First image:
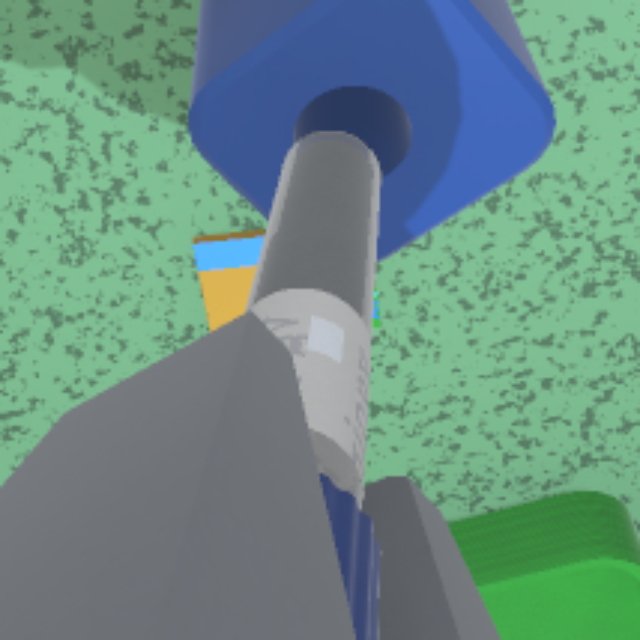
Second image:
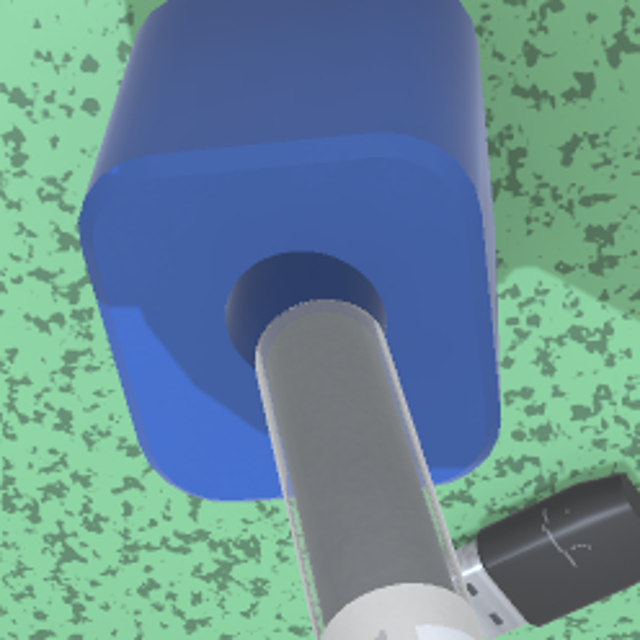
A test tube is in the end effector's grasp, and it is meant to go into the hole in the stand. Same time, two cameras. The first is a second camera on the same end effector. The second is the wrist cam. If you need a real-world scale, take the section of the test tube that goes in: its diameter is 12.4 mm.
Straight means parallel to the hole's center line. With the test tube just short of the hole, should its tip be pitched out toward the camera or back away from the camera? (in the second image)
Out toward the camera
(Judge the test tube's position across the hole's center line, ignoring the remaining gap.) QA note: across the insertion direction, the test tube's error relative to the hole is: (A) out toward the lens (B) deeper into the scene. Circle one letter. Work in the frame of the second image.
A
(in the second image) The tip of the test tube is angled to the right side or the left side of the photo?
It is angled to the left side.
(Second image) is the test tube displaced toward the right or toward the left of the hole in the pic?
toward the right
